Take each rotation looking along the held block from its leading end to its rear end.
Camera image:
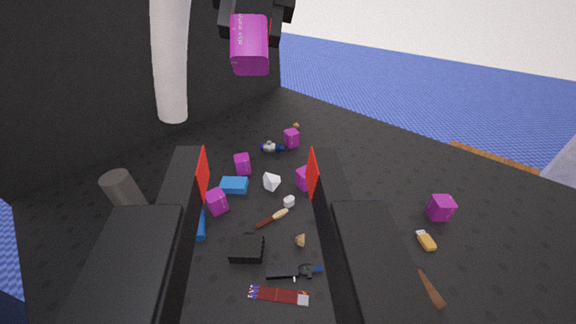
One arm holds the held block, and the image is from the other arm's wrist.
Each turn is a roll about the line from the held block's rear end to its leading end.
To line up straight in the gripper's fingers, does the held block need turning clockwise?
Yes
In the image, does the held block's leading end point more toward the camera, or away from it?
Toward
